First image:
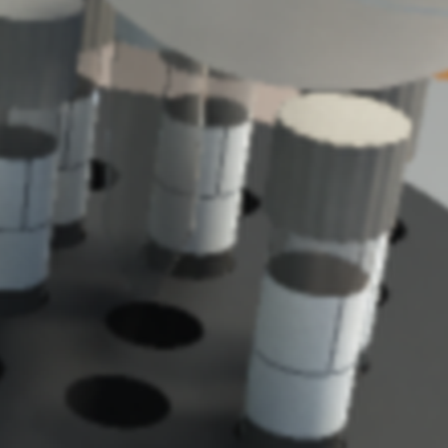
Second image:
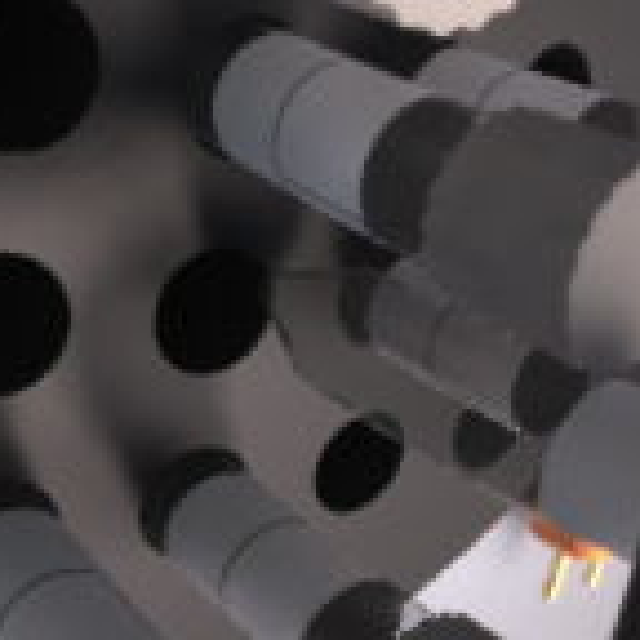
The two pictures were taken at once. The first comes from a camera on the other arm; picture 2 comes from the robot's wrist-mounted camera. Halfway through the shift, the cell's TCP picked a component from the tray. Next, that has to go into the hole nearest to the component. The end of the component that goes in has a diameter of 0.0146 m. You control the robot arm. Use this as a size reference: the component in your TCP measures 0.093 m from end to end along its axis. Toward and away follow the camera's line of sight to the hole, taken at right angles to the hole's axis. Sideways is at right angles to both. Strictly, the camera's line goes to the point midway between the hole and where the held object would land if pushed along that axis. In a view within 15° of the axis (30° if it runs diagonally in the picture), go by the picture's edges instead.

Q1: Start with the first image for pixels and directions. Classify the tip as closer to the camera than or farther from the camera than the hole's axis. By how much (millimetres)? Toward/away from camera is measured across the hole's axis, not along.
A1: Farther, 7 mm
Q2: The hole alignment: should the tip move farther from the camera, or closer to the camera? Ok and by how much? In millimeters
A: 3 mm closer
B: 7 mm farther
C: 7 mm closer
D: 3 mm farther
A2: C
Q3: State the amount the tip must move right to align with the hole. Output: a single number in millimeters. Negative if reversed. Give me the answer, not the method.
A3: 2
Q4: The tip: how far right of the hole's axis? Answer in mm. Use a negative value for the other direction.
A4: -2
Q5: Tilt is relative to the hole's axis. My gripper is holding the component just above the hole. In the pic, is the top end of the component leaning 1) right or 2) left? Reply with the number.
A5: 2
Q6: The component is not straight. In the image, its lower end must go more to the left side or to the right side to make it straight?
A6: left
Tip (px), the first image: (144, 296)
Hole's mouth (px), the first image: (154, 325)
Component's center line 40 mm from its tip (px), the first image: (159, 69)
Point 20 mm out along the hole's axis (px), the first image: (168, 214)
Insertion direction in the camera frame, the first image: [-0.04, 0.88, 0.47]
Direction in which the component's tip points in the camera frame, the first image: [0.02, 0.88, 0.47]
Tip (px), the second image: (272, 286)
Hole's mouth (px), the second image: (215, 312)
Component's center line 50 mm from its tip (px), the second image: (635, 474)
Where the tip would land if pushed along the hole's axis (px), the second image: (264, 281)
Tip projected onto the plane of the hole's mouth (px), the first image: (143, 304)
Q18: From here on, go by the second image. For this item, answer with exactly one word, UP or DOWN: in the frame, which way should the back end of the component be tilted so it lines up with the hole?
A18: DOWN
